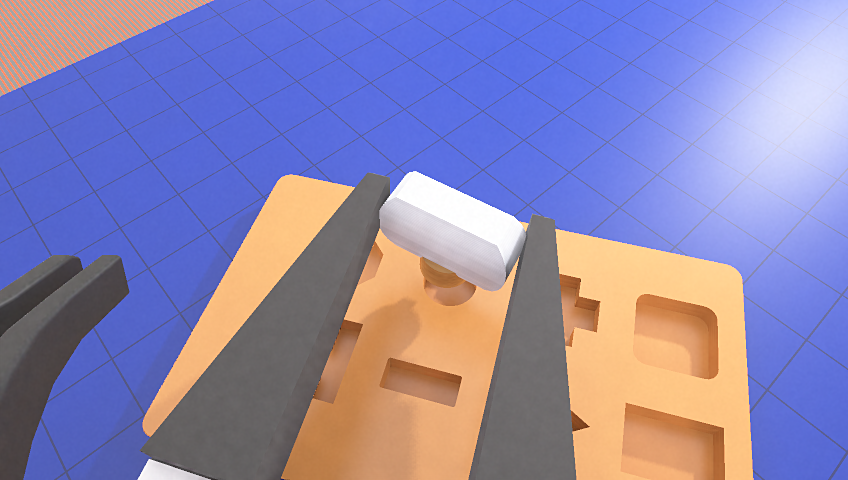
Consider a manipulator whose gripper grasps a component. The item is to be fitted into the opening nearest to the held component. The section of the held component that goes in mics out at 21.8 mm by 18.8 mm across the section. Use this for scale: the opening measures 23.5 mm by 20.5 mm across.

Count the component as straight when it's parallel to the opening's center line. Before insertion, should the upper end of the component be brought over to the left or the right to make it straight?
left
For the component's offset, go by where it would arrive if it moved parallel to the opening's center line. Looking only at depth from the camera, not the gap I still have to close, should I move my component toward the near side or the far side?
Toward the far side.
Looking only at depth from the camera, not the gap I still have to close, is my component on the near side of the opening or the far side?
It's on the near side.
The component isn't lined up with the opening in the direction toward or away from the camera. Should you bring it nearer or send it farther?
Farther
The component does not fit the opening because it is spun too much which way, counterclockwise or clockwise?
clockwise
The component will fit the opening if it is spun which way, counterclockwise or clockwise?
counterclockwise
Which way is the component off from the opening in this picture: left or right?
left
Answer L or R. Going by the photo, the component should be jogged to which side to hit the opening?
R
